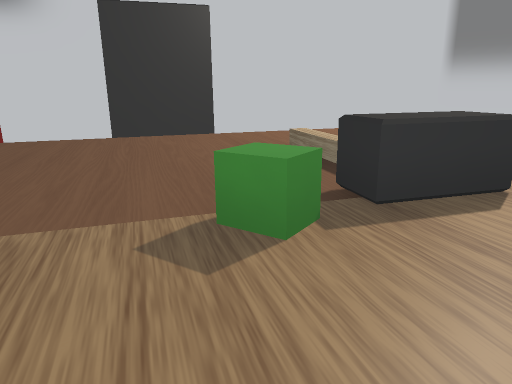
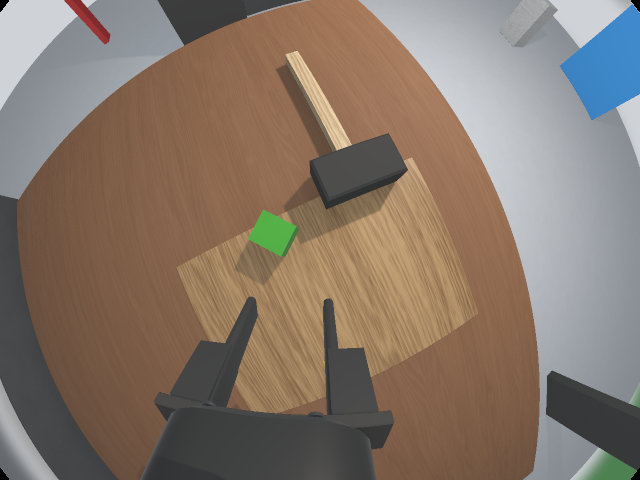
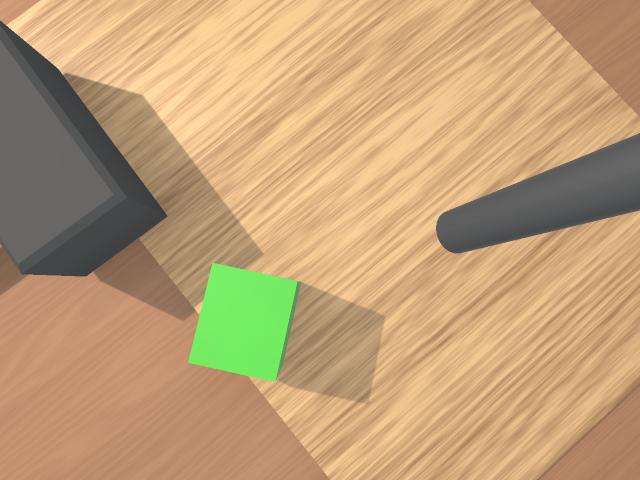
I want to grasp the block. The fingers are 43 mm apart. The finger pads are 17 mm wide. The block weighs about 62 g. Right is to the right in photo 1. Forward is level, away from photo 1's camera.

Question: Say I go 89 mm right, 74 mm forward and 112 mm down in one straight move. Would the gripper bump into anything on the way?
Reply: No.
